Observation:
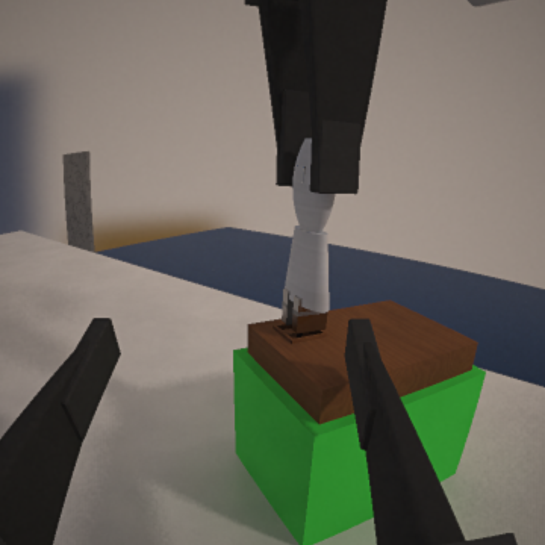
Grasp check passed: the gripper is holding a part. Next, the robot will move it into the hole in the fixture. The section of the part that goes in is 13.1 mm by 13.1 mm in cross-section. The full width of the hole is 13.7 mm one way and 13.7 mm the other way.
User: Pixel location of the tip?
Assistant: [303, 325]

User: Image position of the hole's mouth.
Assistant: [299, 329]

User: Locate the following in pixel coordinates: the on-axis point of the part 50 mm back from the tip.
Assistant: [312, 199]

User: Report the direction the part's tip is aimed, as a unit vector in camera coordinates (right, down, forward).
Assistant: [-0.05, 0.94, 0.34]

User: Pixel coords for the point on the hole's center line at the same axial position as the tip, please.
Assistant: [300, 326]

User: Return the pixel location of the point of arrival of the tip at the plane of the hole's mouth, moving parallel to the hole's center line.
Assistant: [303, 328]

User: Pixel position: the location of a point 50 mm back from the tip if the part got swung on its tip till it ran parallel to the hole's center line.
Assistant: [309, 199]

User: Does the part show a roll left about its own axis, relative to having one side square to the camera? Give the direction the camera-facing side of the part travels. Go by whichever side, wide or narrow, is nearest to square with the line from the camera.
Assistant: no

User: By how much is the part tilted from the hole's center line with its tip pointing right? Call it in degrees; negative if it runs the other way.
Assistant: -1

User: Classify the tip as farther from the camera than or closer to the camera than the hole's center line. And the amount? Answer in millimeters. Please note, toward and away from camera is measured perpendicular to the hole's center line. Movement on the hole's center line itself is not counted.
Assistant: farther, 1.1 mm

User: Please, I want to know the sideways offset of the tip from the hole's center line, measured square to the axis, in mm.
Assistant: 1.8 mm
